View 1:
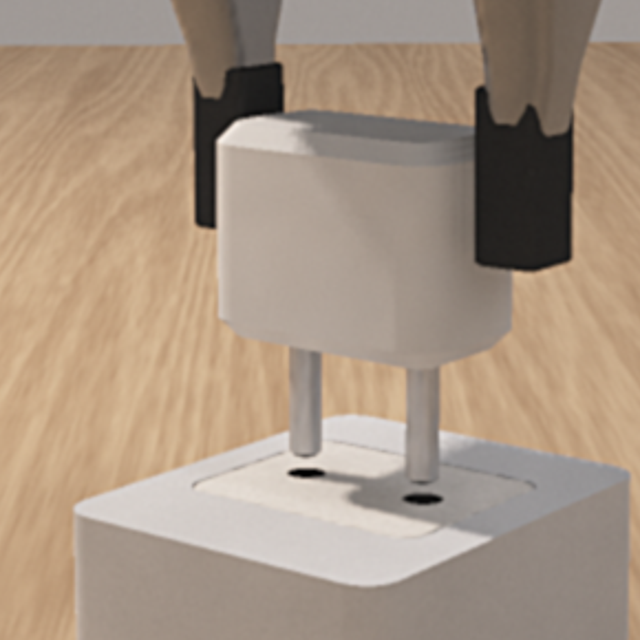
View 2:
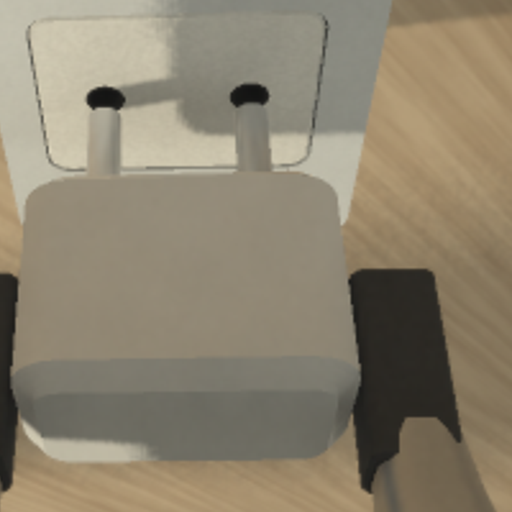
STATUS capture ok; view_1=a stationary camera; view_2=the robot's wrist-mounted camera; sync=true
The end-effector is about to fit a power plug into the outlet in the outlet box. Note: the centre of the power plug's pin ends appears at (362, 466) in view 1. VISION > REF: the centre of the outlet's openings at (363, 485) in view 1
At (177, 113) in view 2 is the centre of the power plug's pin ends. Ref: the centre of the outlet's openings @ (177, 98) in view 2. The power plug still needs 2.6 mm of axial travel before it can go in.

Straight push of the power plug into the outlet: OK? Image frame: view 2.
Yes. It's lined up and straight, so push it straight in.
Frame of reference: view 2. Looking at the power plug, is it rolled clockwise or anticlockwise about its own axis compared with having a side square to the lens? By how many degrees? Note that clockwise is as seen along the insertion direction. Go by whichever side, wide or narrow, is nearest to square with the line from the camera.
0°
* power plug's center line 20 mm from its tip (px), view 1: (363, 316)
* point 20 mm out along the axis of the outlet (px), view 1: (363, 335)
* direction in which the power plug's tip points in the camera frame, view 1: [0.00, 0.99, 0.14]
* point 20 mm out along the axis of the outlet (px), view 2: (179, 220)
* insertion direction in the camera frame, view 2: [0.02, -0.82, 0.57]
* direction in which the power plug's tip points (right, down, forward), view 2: [0.01, -0.82, 0.57]
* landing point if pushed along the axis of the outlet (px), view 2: (177, 99)
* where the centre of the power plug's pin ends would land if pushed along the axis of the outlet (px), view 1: (362, 486)
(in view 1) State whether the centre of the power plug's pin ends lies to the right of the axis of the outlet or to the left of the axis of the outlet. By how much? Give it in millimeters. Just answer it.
0 mm
